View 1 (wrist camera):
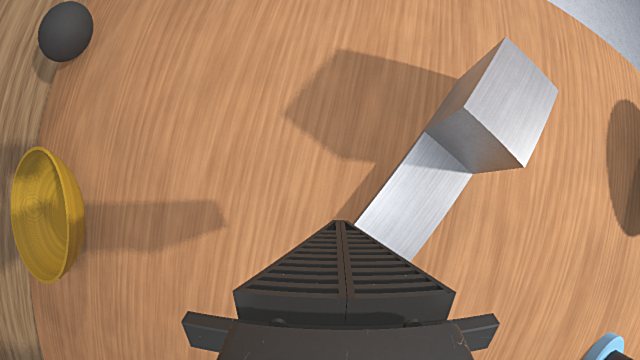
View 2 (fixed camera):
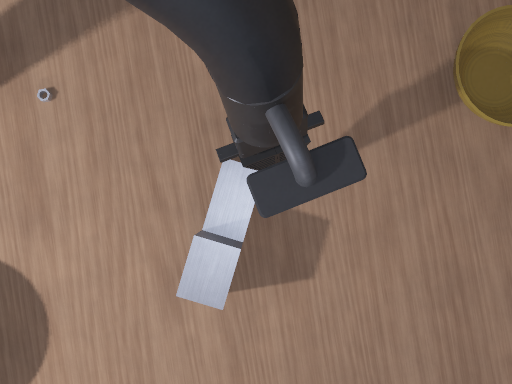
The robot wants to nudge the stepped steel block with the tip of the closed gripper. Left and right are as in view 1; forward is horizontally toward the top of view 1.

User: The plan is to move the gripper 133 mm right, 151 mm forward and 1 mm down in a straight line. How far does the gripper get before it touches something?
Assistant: About 79 mm
